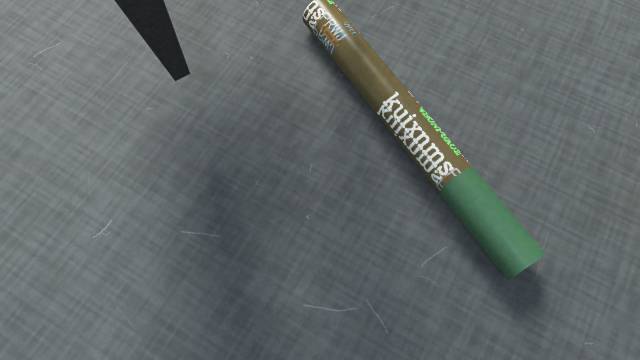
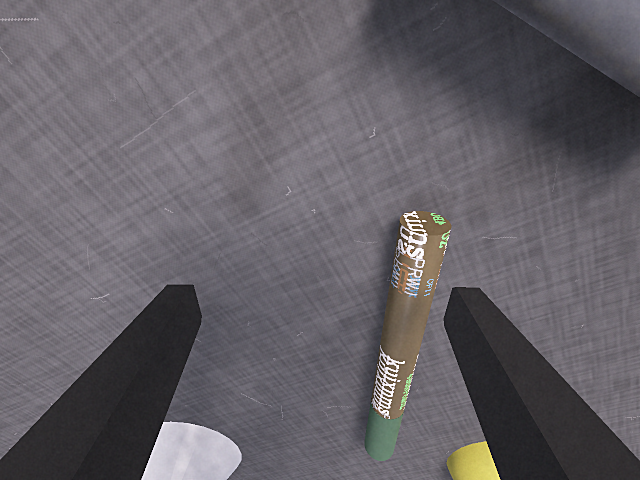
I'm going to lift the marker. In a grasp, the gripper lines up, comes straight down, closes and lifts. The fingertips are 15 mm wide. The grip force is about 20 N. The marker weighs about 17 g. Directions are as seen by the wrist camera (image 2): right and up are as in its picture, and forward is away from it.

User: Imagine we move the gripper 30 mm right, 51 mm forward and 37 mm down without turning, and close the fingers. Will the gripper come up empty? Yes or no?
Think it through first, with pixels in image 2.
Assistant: Open fingertips: [311, 363] and [472, 365]
Their height above the table: 8 mm
Way in: clear.
The fingers overlap it by 8 mm from their tips.
Width at the pads: 15 mm
Once gripped, the pads press on it about 5° from head-on.
Weight: about 17 g
Center of mass: [395, 363], 0 mm horizontally from the middle of where it's gripped
The pads can hold that.
Answer: No

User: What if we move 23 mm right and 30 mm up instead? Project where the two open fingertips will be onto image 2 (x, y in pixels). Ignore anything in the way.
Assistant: [281, 193] and [531, 194]

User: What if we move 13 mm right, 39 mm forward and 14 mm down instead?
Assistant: [266, 318] and [441, 320]

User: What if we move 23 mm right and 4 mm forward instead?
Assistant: [281, 298] and [521, 300]

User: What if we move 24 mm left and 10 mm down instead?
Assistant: [112, 337] and [361, 340]

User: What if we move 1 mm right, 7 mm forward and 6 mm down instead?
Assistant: [208, 315] and [441, 317]

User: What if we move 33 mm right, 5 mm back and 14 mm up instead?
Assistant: [315, 251] and [582, 254]

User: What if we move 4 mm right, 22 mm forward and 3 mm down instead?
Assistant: [234, 296] and [435, 298]
